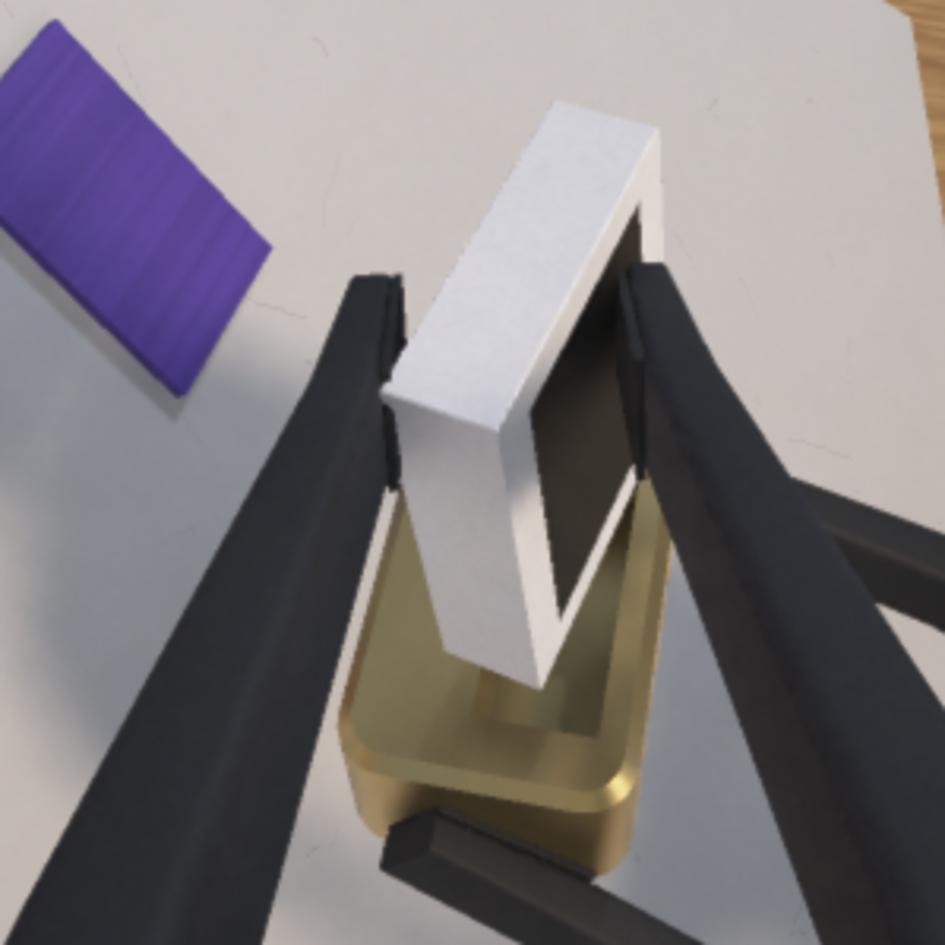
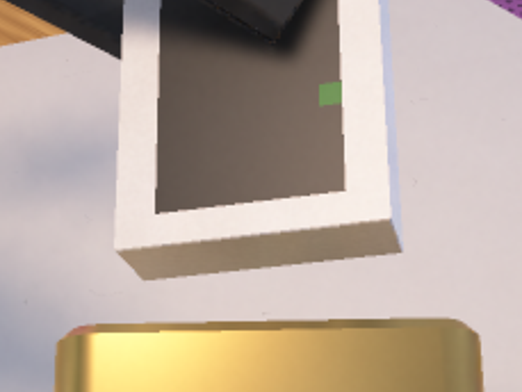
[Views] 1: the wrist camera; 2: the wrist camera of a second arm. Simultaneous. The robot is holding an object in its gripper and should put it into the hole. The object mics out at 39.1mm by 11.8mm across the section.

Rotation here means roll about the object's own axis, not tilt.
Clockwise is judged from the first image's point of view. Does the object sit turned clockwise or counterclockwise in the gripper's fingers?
clockwise
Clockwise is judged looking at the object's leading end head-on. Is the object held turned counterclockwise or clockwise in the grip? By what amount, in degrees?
27° counterclockwise
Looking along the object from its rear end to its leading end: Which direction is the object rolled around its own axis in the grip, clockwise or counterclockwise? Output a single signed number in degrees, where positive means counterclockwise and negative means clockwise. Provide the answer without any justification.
-27
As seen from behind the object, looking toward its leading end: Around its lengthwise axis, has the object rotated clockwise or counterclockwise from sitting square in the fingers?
clockwise
